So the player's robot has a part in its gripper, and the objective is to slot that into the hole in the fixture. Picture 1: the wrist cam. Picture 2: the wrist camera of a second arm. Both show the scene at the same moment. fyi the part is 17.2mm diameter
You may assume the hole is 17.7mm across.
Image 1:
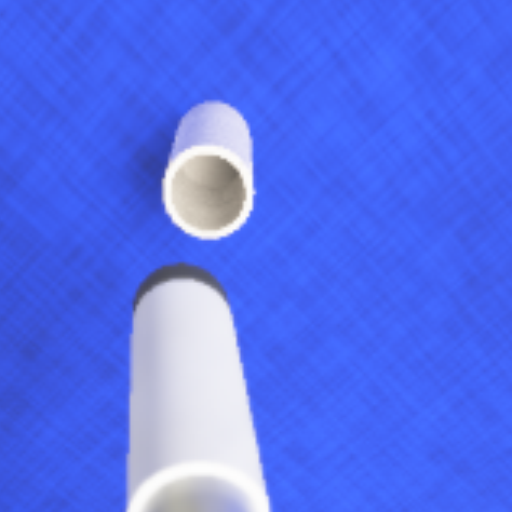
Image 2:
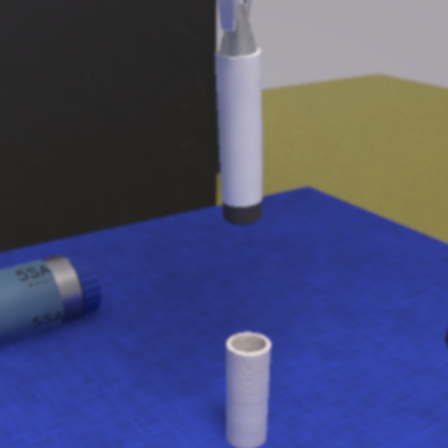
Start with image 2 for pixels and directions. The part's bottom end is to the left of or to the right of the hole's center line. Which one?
left
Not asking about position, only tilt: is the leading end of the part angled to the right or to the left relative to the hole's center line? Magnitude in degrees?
2 degrees right
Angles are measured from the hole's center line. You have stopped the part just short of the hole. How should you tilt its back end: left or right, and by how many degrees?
Right, 2°
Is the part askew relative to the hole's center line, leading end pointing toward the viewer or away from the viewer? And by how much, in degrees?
4 degrees away
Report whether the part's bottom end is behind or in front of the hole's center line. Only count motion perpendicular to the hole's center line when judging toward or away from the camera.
behind
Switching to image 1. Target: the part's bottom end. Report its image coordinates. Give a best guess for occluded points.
(181, 307)
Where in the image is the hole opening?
(208, 193)
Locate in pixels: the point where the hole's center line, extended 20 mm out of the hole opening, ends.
(205, 218)
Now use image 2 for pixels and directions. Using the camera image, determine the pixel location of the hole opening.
(248, 343)
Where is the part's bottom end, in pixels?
(242, 217)
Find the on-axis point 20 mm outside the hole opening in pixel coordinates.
(249, 305)
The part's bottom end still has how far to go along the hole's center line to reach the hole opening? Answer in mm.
60 mm
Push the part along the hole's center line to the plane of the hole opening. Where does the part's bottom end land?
(240, 338)
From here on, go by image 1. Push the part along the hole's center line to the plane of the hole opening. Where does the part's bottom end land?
(194, 213)
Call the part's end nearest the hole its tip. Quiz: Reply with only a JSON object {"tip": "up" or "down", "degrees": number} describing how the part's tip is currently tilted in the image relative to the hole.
{"tip": "up", "degrees": 2}
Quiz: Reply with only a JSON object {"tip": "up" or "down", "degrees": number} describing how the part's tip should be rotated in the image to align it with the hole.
{"tip": "down", "degrees": 2}
